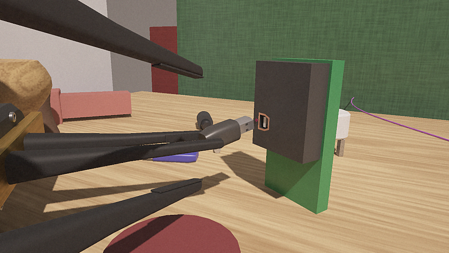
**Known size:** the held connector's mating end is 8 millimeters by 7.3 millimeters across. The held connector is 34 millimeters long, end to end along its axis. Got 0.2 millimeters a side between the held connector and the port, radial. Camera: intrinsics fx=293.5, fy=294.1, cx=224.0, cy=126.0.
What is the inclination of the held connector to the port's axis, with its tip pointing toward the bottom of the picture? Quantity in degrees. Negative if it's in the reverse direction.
-10

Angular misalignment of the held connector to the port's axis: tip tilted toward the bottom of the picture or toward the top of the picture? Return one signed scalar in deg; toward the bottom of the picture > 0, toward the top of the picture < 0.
-10

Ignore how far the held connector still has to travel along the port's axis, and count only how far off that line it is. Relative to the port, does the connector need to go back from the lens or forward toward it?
Forward toward the lens, 2 mm.
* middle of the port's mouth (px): (263, 122)
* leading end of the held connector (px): (249, 122)
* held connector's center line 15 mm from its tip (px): (230, 130)
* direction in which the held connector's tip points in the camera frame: [0.79, -0.30, 0.54]
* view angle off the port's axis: 49°
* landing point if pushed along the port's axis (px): (260, 121)
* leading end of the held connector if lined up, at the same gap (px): (252, 124)
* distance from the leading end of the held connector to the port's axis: 3 mm
